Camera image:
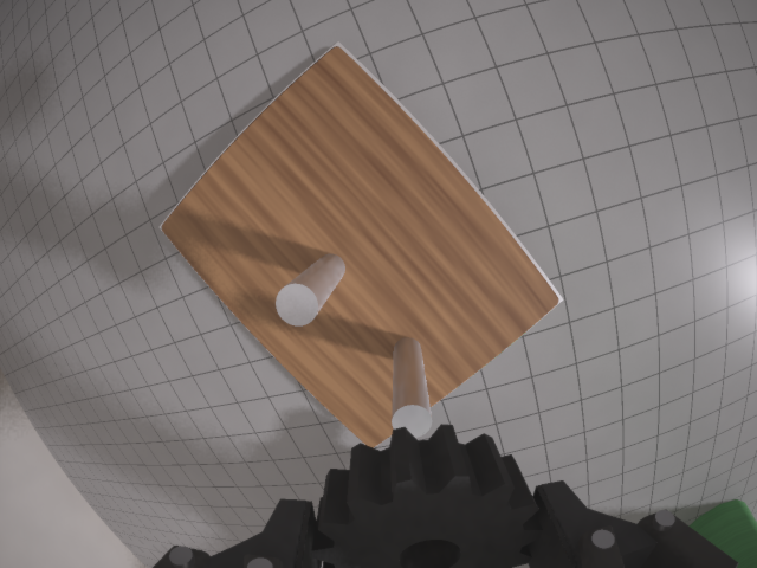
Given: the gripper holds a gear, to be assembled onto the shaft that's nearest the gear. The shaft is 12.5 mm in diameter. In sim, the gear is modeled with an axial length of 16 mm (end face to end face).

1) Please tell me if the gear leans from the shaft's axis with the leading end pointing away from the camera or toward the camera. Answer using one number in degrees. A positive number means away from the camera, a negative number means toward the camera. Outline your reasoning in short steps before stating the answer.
Leading end at (422, 504)
10 mm back along its center line: (427, 535)
If it were straight, that would be at (424, 535)
The difference has a component of 0.8 px away from the camera
At about 2.83 px/mm, that's 0.8 / 2.83 = 0.3 mm
Its tail end leans asin(0.3 / 10) = 2° that way, so its leading end points toward the camera
=> -2

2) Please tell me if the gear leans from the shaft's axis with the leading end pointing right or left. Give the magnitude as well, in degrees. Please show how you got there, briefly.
Leading end at (422, 504)
10 mm back along its center line: (427, 535)
If it were straight, that would be at (424, 535)
The difference has a component of 2.5 px right
At about 4.66 px/mm, that's 2.5 / 4.66 = 0.5 mm
Its tail end leans asin(0.5 / 10) = 3° that way, so its leading end points left
=> Left, 3 degrees

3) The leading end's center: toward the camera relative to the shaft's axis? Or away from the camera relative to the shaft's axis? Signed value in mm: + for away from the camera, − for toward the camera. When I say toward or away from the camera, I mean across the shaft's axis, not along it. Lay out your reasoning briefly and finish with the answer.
Leading end at (422, 504), shaft at (411, 422)
Gap along the axis ≈ 35.4 mm
Pushed straight on, it lands at (416, 425)
Its miss has a component of 3.9 px away from the camera
Scale that way ≈ 2.65 px/mm
Offset = 3.9 / 2.65 = 1.5 mm
=> +1.5
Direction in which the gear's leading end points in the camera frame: [-0.01, -0.24, 0.97]
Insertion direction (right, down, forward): [0.05, -0.21, 0.98]
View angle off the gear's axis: 47 degrees
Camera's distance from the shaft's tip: 12.3 cm
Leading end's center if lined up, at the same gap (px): (416, 500)
